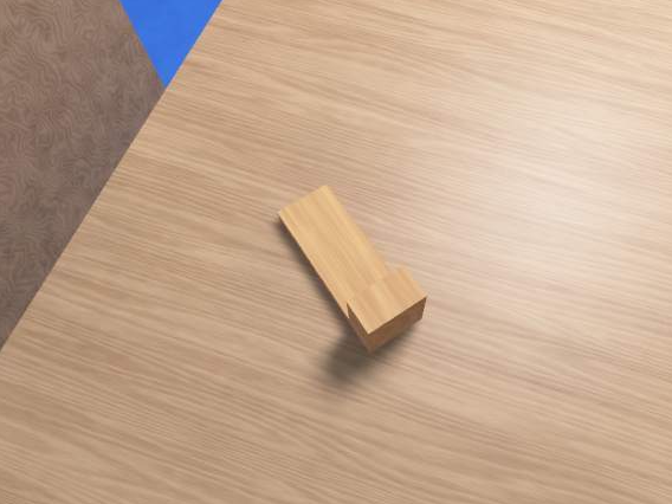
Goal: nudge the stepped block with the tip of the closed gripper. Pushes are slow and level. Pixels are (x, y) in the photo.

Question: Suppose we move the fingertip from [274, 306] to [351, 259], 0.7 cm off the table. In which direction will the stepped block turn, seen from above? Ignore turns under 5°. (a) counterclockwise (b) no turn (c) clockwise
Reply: c
